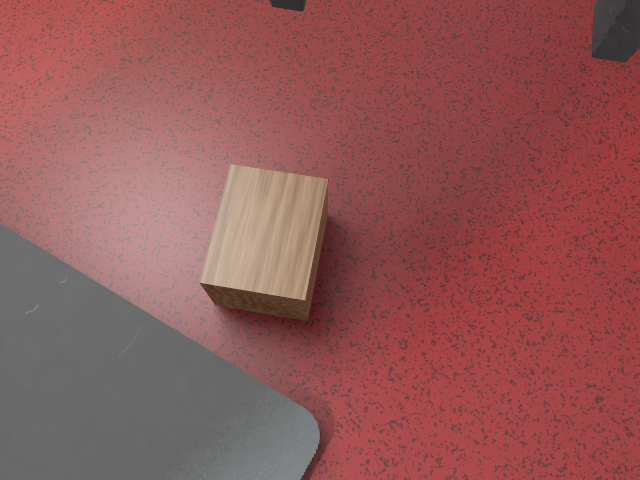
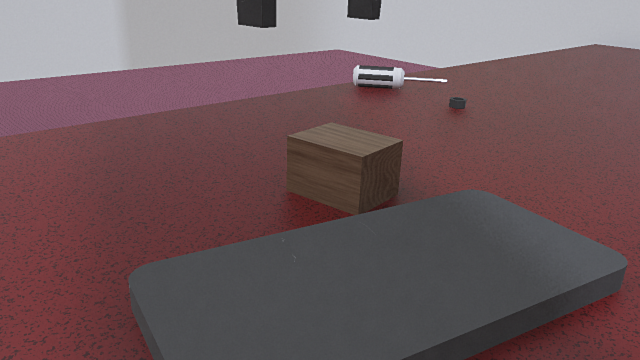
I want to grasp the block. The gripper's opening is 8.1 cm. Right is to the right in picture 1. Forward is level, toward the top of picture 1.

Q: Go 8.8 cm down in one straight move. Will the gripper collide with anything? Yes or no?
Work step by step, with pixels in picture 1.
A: Path of the gripper's tip: (448, 8) to (408, 158)
Height above the table: 7.5 cm to -1.3 cm
After 7.6 cm, a finger hits the table at (310, 144).
Answer: Yes
